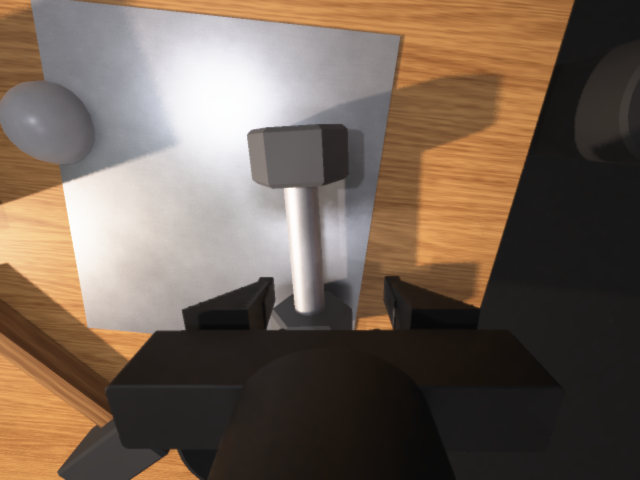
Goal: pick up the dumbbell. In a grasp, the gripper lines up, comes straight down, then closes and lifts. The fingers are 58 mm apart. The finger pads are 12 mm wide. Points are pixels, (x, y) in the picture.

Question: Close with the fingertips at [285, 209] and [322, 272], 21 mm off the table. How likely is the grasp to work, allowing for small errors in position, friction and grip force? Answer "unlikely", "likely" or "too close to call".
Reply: unlikely
